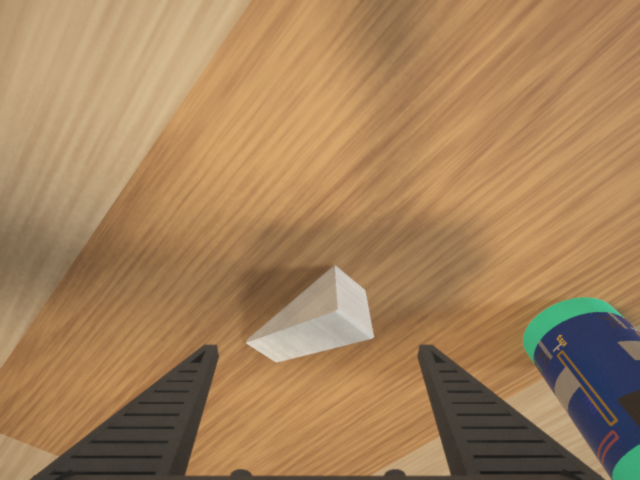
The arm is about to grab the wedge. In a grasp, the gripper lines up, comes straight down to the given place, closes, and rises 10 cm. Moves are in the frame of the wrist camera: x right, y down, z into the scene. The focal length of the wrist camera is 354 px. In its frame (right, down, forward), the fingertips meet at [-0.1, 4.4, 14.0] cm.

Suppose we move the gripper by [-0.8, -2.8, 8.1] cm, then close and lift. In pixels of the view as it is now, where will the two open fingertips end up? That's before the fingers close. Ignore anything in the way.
[243, 264] and [369, 264]

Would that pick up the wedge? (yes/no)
no

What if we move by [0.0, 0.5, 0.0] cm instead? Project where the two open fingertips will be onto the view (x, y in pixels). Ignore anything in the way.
[218, 362] and [418, 362]

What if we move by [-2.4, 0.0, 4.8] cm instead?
[198, 322] and [347, 322]

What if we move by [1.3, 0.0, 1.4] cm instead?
[256, 340] and [438, 340]

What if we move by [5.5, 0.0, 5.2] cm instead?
[346, 320] and [492, 320]
